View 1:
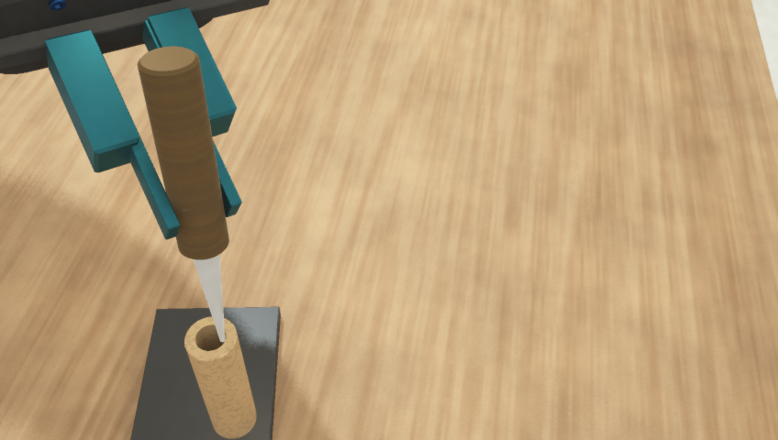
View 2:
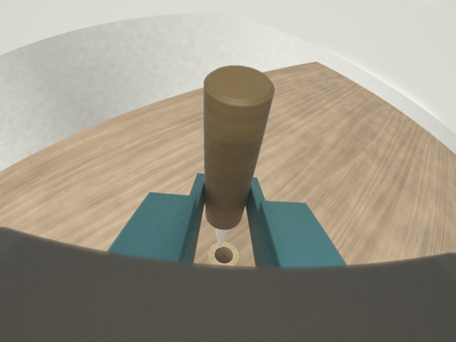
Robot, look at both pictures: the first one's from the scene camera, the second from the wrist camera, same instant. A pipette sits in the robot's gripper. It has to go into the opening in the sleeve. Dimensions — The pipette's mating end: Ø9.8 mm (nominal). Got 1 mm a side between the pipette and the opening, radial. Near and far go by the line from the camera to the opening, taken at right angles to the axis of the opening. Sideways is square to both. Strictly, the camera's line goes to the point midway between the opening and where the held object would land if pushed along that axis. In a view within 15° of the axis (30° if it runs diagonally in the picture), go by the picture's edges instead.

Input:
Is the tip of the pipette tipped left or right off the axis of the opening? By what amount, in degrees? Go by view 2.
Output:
Right, 3°

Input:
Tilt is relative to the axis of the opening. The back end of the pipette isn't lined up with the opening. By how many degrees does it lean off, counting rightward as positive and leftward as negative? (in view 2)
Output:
-3°

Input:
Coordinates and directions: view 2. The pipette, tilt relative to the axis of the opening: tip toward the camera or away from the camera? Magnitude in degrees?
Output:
Away, 10°

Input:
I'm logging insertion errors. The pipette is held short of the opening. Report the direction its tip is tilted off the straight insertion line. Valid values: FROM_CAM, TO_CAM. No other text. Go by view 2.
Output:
FROM_CAM

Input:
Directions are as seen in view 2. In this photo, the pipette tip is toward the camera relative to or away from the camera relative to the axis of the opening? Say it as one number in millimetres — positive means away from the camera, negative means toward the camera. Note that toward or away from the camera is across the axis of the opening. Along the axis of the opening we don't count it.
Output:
3.9
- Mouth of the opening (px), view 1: (210, 337)
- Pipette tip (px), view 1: (222, 340)
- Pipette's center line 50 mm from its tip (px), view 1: (203, 240)
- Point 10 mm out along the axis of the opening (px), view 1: (206, 323)
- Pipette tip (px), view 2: (219, 246)
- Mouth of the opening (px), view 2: (223, 255)
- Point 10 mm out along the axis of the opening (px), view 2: (226, 248)
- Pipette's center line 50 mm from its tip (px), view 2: (224, 211)
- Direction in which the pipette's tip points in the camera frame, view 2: [-0.06, 0.57, 0.82]
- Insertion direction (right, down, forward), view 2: [-0.15, 0.68, 0.71]
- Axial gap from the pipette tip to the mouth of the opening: 2.0 mm
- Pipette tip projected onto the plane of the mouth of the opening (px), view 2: (219, 247)
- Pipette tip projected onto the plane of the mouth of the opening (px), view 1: (223, 343)

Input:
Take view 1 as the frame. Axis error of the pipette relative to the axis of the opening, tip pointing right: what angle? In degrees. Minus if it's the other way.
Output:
-3

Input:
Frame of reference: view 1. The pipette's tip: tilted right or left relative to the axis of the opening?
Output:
Left

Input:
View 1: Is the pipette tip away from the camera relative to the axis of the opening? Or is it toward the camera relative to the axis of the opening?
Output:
Toward

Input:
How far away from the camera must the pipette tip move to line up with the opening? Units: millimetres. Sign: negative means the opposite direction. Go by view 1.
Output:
4.1
